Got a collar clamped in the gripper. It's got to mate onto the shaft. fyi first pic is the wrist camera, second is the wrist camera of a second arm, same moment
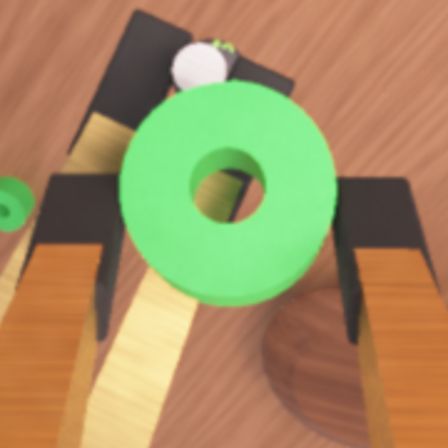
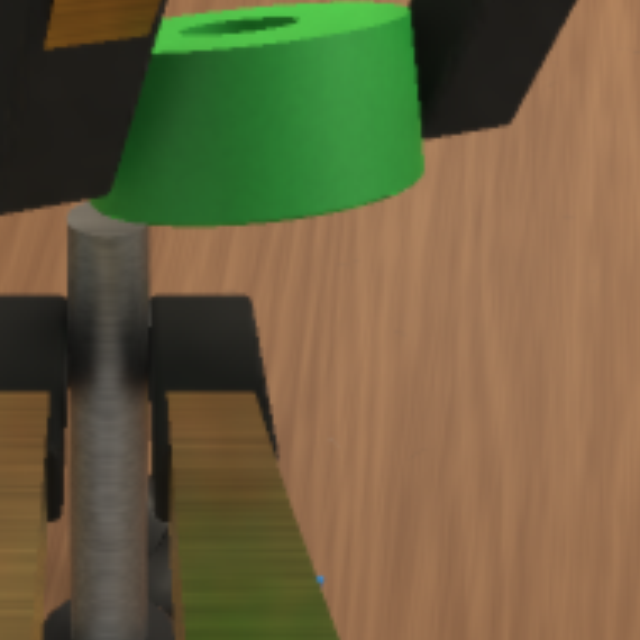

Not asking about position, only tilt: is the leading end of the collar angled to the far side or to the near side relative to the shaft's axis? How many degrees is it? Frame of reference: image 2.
near side, 13 degrees
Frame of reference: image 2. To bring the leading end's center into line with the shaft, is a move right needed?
no
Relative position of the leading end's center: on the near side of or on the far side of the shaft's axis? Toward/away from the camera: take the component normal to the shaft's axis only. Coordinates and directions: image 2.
near side
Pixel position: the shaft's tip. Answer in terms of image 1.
(199, 70)
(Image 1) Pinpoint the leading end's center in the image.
(230, 203)
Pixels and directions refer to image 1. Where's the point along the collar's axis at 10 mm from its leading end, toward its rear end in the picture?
(228, 189)
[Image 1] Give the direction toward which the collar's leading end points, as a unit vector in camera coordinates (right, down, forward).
[0.02, 0.37, 0.93]
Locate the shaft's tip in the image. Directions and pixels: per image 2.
(108, 217)
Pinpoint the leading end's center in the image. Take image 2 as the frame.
(255, 185)
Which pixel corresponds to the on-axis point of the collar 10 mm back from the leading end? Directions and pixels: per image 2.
(241, 56)
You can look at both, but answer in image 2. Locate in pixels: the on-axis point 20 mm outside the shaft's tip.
(108, 0)
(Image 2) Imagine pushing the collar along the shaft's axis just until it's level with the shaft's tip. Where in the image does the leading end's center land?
(251, 297)
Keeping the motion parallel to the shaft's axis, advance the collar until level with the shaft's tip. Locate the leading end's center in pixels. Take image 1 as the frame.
(231, 197)
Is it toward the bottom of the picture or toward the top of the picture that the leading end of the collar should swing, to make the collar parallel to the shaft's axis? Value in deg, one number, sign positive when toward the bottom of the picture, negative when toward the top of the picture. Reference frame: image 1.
-15
